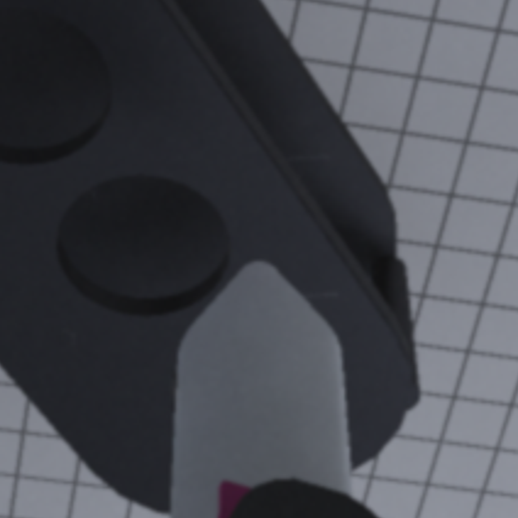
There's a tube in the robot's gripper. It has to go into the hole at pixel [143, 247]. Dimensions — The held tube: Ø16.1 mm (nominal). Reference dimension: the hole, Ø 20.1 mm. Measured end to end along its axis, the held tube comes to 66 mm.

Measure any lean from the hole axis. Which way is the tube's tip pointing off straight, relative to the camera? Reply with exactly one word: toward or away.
away

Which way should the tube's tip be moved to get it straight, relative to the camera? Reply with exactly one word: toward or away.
toward

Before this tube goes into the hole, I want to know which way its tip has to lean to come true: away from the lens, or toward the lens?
Toward the lens

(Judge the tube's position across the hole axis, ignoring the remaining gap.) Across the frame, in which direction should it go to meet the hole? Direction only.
left

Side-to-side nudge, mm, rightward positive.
-13 mm

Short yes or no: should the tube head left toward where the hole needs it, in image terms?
Yes

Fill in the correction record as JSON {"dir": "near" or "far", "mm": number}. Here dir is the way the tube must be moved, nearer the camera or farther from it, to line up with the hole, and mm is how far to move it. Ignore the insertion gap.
{"dir": "far", "mm": 9}

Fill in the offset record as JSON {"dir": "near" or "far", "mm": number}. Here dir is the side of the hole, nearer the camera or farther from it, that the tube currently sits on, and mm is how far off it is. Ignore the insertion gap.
{"dir": "near", "mm": 9}
